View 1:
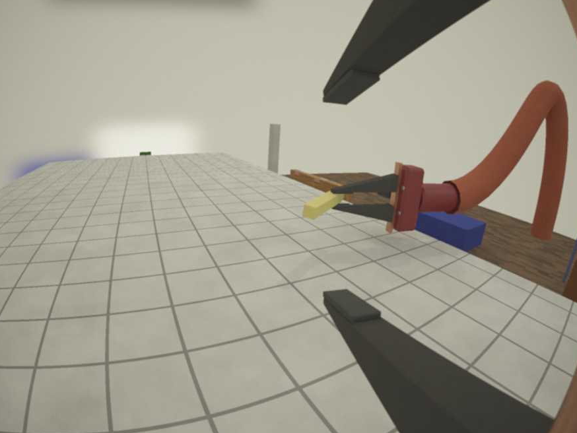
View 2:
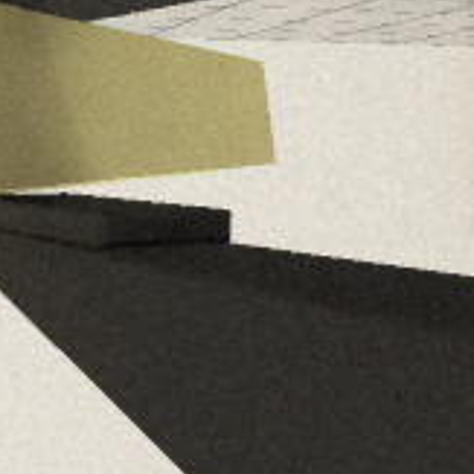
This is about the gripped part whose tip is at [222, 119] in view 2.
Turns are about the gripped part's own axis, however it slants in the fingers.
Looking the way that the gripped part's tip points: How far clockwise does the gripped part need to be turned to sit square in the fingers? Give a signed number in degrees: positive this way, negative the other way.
+7.5
